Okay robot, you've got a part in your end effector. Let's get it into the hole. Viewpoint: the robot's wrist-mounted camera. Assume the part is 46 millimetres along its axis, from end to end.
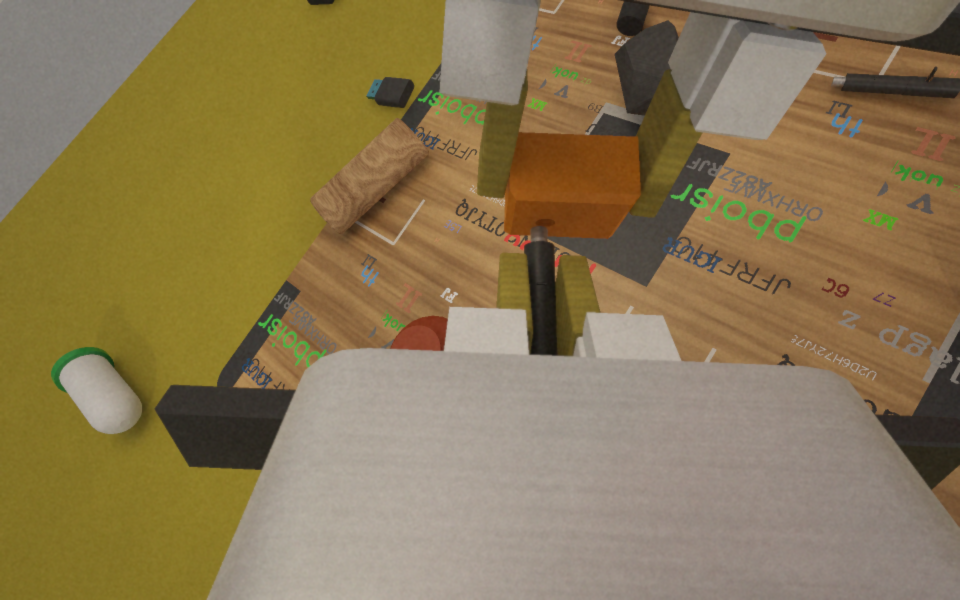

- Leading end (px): (538, 229)
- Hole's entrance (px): (545, 222)
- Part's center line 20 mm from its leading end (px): (540, 307)
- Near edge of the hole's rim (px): (545, 218)
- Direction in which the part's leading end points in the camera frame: [0.01, -0.97, 0.24]

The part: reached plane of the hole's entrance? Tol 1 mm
Yes
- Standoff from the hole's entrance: 0.2 mm
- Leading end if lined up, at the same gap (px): (545, 223)
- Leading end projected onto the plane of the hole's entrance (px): (538, 228)

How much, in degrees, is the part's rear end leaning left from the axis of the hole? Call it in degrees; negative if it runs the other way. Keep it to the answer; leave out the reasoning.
-1.5

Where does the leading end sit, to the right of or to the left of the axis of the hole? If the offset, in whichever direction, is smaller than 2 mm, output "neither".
neither

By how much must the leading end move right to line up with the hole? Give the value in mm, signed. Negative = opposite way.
+1.6

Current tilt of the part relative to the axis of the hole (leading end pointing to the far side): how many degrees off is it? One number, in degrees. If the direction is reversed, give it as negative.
-1.0

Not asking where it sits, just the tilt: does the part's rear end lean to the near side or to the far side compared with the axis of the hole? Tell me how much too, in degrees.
Far side, 1.0°

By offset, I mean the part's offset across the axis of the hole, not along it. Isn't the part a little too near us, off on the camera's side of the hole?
No

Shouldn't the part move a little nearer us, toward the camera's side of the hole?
Yes
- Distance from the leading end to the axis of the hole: 3.7 mm
